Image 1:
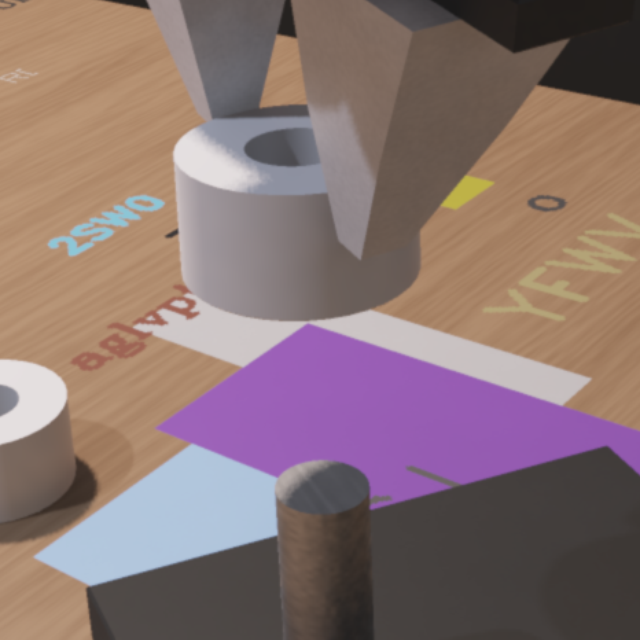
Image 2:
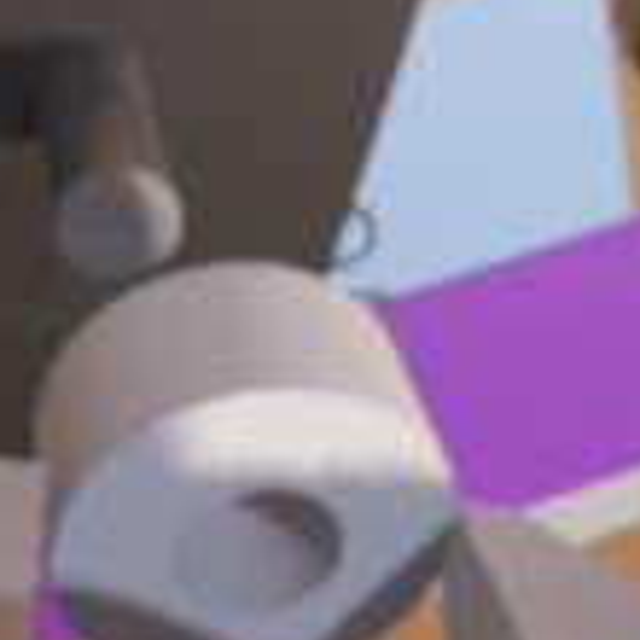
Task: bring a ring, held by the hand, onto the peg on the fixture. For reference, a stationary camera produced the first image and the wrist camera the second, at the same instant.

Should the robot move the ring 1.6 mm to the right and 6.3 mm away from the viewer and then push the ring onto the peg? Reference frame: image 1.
Not yet. That move goes the wrong way. Shift the ring 1.6 mm to the right and 6.3 mm toward the viewer. Then slide it straight on.

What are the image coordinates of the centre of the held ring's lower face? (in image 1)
(300, 267)

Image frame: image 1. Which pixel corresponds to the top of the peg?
(322, 486)

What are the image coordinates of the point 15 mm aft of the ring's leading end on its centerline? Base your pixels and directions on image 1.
(296, 167)

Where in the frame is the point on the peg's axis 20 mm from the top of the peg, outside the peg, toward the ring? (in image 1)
(316, 367)

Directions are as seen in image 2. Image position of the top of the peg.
(117, 224)

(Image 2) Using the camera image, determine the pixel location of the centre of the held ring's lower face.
(220, 418)

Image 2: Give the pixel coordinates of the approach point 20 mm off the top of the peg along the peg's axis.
(137, 325)

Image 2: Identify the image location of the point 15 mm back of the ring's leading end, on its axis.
(251, 530)

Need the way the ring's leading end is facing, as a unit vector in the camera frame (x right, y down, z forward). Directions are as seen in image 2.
[-0.11, -0.44, 0.89]

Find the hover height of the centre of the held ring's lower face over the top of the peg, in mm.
32.5 mm

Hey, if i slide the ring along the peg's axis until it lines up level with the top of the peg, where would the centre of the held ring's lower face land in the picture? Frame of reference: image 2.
(173, 241)

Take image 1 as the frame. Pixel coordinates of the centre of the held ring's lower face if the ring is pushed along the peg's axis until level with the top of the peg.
(309, 462)
